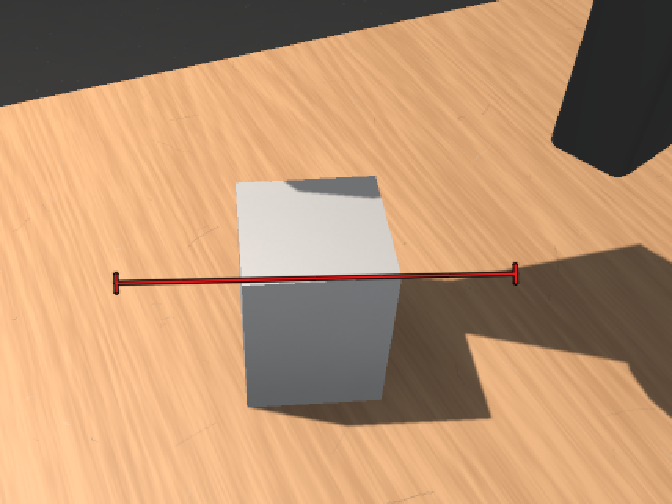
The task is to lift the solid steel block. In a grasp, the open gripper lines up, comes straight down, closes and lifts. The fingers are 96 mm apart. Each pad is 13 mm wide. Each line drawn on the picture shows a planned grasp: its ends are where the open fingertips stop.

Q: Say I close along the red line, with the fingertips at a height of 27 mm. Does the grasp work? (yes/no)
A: yes
